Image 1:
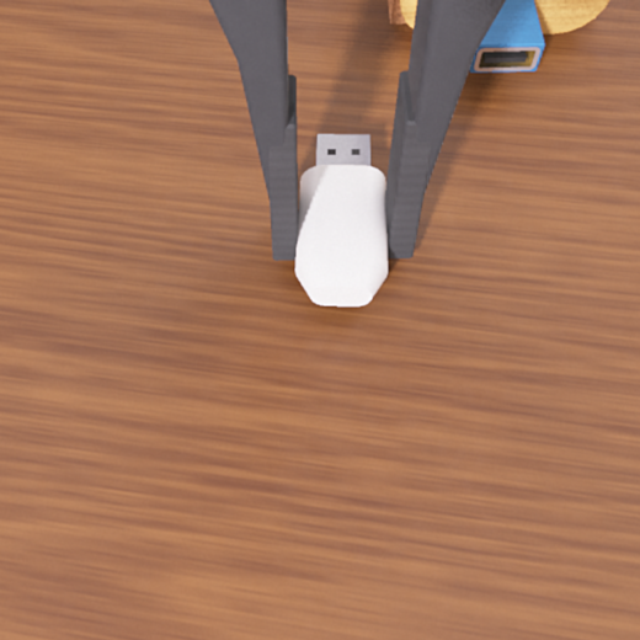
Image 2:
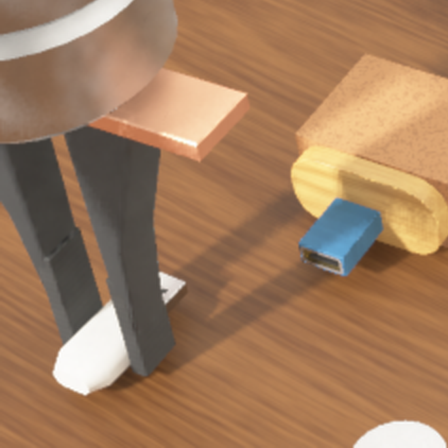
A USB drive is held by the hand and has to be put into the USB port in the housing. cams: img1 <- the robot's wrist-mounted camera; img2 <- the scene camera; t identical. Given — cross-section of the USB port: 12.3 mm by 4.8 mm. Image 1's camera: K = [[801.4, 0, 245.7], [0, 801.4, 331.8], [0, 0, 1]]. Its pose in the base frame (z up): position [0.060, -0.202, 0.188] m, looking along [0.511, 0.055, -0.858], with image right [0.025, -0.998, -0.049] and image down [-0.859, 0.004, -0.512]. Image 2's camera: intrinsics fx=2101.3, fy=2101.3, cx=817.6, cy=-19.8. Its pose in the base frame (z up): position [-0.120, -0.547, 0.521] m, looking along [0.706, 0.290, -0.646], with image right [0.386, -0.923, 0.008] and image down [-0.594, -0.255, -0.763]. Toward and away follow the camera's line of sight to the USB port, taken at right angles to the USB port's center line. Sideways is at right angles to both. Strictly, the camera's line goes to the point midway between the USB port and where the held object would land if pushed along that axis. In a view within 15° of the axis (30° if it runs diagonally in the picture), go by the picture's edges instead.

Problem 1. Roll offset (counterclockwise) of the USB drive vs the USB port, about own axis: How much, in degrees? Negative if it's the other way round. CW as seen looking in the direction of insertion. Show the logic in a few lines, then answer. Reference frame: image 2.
Across its tip, its midline runs from (154, 274) to (187, 287)
Matched to the USB port, that would run from (154, 273) to (187, 287)
So it's rolled about 1° counterclockwise
So: 1

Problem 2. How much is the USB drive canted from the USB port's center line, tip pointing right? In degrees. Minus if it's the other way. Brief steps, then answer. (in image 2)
Tip at (171, 280)
30 mm back along its center line: (102, 350)
If it were straight, that would be at (107, 354)
The difference has a component of 6.4 px left
At about 3.56 px/mm, that's 6.4 / 3.56 = 1.8 mm
Its back end leans asin(1.8 / 30) = 3° that way, so its tip points right
So: 3

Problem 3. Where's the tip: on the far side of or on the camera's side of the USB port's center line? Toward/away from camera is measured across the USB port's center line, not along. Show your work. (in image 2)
Image 2: tip at (171, 280), USB port at (321, 260)
Image 1: tip at (343, 141), USB port at (506, 59)
Let g be the gap along the axis, d the offset away from image 2's camera, and s the offset to the right in image 2
s ≈ -30.0 mm
In image 2 it looks 30.7 mm out along the axis: 0.86 g + 0.52 d + 0.01 s = 30.7
In image 1 it looks -37.3 mm across the axis (right is positive): -0.82 d + 0.57 s = -37.3
Solving: g = 21.2 mm, d = 24.6 mm
So: Far side
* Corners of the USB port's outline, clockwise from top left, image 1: (482, 51), (536, 50), (530, 66), (477, 68)
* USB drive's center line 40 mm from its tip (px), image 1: (341, 283)
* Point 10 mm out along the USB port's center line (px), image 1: (512, 89)
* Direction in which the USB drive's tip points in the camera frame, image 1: [0.08, -0.84, 0.53]
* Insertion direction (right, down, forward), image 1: [0.02, -0.86, 0.51]
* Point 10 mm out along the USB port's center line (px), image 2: (302, 284)
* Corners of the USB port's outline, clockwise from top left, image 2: (302, 248), (338, 260), (340, 272), (305, 259)
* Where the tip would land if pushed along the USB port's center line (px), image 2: (214, 231)
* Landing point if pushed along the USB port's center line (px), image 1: (340, 75)
